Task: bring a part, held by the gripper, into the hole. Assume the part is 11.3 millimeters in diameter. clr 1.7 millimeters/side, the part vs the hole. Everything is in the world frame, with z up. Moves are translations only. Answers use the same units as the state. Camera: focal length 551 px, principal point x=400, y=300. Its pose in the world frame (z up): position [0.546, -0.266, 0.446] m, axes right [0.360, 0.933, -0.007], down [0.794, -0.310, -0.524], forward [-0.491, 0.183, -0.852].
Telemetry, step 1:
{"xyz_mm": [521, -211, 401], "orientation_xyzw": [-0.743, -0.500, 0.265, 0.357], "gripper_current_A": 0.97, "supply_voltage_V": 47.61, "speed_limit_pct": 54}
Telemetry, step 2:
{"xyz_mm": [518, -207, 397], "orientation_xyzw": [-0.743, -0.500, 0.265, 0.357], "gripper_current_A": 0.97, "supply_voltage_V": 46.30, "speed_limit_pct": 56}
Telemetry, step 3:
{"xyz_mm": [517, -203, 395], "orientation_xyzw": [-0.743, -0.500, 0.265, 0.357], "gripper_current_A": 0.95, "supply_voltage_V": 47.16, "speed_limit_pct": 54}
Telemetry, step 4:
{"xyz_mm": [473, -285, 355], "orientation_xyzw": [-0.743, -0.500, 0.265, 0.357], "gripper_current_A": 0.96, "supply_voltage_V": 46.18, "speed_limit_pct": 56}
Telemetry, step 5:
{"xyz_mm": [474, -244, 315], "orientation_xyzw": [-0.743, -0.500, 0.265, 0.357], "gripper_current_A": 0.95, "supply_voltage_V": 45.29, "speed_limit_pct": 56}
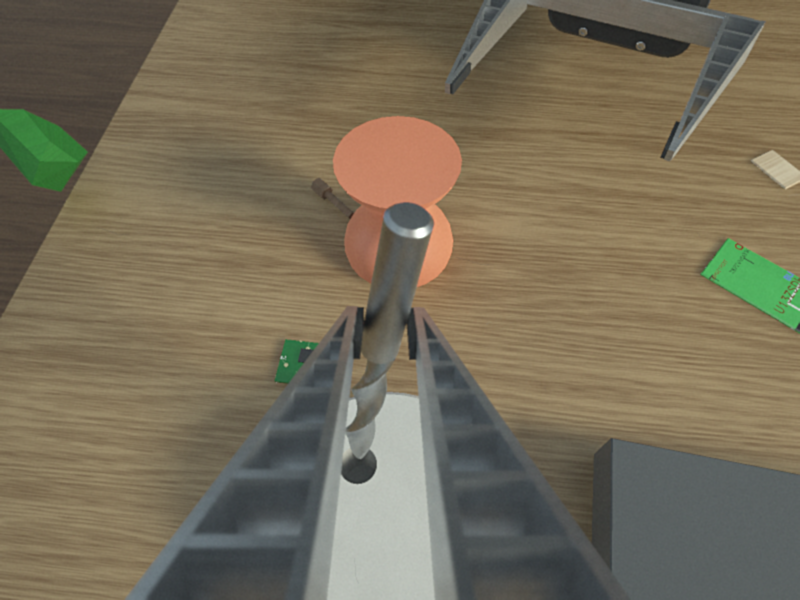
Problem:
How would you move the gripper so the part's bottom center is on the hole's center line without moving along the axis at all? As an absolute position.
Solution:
[478, -246, 315]
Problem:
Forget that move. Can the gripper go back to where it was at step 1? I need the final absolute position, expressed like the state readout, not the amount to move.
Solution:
[521, -211, 401]
